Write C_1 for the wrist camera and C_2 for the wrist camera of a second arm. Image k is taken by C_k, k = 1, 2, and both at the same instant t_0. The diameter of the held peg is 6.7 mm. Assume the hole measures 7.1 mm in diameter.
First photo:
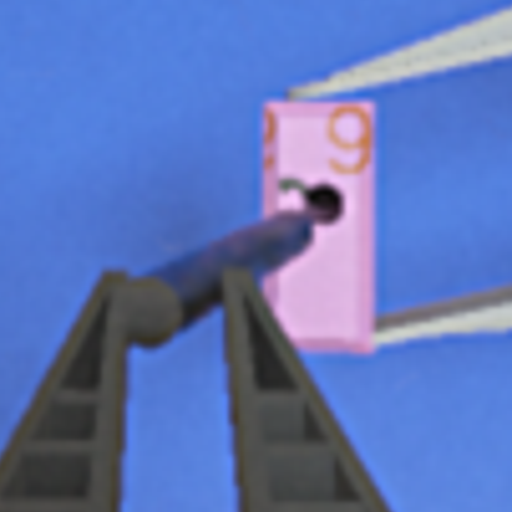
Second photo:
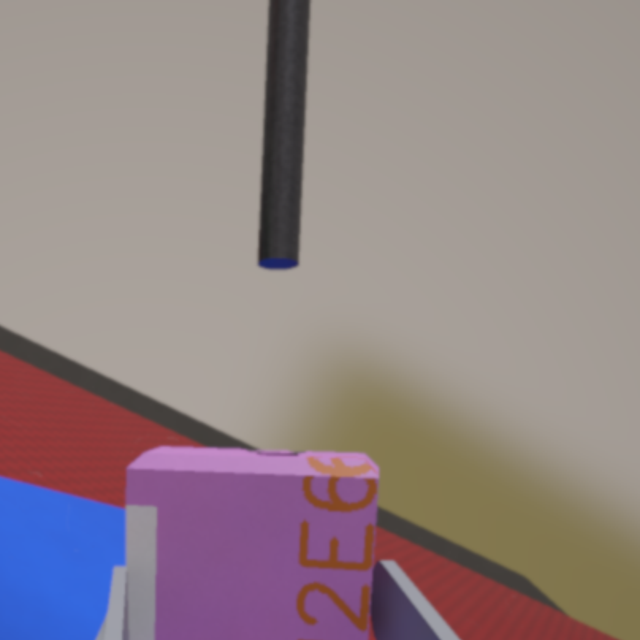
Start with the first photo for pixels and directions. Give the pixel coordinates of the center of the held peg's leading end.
(291, 232)
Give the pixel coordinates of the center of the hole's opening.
(323, 204)
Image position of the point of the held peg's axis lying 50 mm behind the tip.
(194, 286)
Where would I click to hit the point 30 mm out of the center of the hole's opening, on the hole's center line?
(322, 221)
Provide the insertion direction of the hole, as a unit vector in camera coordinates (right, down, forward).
[0.18, 0.07, 0.98]
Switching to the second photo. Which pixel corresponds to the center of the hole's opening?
(277, 454)
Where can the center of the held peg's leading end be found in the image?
(278, 264)
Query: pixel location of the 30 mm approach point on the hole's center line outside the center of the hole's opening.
(286, 260)
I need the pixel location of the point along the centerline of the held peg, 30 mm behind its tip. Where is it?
(286, 73)
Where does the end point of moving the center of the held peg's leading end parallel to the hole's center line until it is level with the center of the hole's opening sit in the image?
(270, 451)
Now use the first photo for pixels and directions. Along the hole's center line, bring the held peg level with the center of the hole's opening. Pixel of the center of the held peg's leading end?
(296, 213)
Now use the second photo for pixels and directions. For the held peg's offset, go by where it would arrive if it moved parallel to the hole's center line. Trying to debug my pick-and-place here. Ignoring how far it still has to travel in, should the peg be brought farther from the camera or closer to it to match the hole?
Closer
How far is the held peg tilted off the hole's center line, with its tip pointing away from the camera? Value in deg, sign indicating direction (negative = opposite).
-10
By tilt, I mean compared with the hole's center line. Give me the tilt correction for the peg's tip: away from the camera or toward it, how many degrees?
Away from the camera, 10°
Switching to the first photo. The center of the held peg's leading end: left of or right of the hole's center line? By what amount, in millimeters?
Left, 4 mm
